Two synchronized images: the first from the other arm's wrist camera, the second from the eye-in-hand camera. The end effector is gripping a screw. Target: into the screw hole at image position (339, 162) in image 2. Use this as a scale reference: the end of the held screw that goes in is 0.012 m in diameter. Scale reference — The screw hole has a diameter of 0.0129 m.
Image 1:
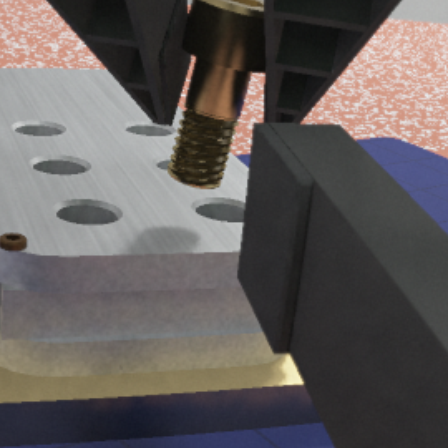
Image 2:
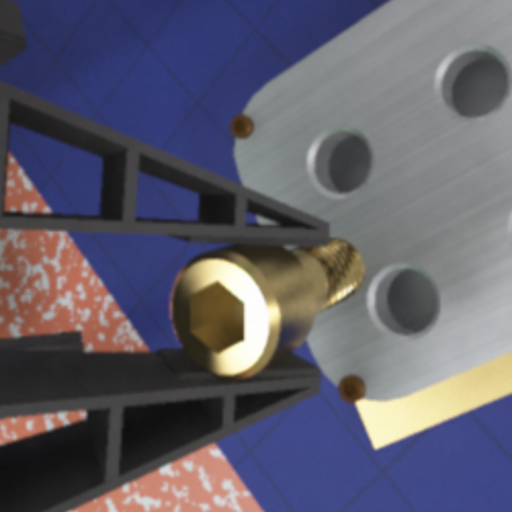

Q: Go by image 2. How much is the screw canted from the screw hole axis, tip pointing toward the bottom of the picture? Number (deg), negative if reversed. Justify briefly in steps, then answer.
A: Tip at (337, 267)
30 mm back along its center line: (249, 304)
If it were straight, that would be at (249, 272)
The difference has a component of 31.0 px toward the bottom of the picture
At about 6.7 px/mm, that's 31.0 / 6.7 = 4.6 mm
Its rear end leans asin(4.6 / 30) = 9° that way, so its tip points toward the top of the picture
Final answer: -9
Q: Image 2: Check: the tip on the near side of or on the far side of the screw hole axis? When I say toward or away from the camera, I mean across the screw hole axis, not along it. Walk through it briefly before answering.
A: Image 2: tip at (337, 267), screw hole at (339, 162)
Image 1: tip at (193, 178), screw hole at (87, 211)
Let g be the gap along the axis, d the offset away from image 2's camera, and s the offset downward in image 2
s ≈ 20.5 mm
In image 2 it looks -4.2 mm out along the axis: 0.45 g + 0.88 d - 0.14 s = -4.2
In image 1 it looks 8.4 mm out along the axis: 0.93 g - 0.34 d - 0.11 s = 8.4
Solving: g = 9.2 mm, d = -6.2 mm
Final answer: near side
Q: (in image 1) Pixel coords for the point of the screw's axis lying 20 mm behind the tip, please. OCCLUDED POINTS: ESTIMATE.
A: (218, 87)
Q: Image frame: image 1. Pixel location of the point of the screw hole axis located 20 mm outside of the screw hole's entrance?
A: (93, 119)
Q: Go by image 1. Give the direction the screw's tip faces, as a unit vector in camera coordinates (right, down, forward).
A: [-0.19, 0.90, 0.40]
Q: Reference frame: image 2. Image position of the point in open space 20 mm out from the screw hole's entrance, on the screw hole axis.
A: (291, 150)
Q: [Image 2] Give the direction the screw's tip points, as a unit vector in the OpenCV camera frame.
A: [0.44, -0.08, 0.90]
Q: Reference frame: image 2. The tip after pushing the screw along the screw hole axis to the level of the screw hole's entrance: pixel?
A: (357, 266)
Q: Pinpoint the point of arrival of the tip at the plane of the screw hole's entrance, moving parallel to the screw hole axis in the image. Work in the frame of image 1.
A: (189, 220)
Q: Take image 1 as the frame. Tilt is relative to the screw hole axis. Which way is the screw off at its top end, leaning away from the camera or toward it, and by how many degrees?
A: Toward the camera, 2°
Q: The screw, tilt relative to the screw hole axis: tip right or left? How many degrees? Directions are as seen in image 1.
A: left, 9 degrees
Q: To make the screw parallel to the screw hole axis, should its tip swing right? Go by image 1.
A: yes
